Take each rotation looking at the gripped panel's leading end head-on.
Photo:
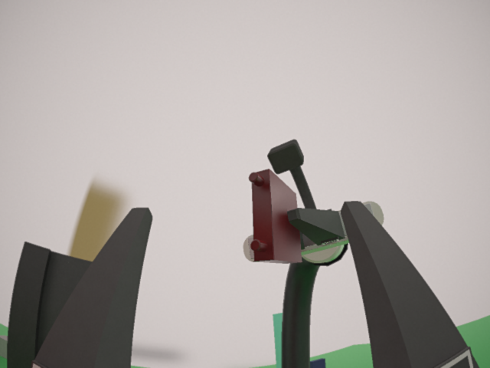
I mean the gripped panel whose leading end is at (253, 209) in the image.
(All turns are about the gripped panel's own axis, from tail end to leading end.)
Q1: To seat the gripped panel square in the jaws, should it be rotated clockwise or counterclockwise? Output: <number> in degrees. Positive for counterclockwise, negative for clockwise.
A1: 7

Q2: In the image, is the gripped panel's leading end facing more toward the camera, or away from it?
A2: Toward
